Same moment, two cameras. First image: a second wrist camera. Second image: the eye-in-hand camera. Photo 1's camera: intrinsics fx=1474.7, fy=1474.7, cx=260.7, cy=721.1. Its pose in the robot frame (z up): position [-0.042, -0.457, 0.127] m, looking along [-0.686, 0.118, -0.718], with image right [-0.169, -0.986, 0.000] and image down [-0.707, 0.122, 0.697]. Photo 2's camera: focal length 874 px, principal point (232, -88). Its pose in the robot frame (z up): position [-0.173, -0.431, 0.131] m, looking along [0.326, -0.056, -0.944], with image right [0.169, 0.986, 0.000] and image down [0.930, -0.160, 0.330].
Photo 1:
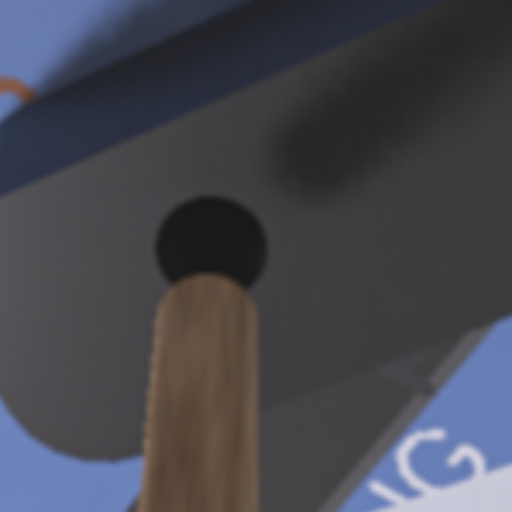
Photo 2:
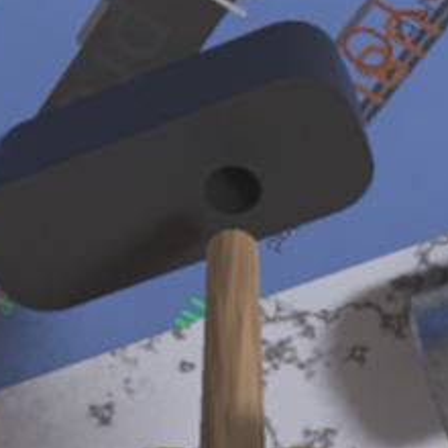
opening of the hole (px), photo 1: (211, 250)
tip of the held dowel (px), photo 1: (207, 321)
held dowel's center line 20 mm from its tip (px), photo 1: (199, 489)
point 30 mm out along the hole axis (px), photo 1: (200, 479)
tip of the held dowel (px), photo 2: (232, 250)
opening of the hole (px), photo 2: (232, 190)
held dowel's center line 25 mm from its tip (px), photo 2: (232, 411)
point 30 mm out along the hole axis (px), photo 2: (232, 353)
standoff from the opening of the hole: 12 mm
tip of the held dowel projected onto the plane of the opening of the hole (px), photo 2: (232, 194)
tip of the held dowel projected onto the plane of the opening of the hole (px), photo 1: (211, 241)
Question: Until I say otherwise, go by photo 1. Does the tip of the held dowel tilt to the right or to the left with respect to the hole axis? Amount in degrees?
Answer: 0.0 deg
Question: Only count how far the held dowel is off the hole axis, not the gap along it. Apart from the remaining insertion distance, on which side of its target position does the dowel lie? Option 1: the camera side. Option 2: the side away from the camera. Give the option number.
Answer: 1
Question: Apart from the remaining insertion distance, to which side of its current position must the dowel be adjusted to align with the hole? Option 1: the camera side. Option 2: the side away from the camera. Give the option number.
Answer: 2
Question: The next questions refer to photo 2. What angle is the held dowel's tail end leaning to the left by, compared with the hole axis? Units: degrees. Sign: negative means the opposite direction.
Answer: 0.0
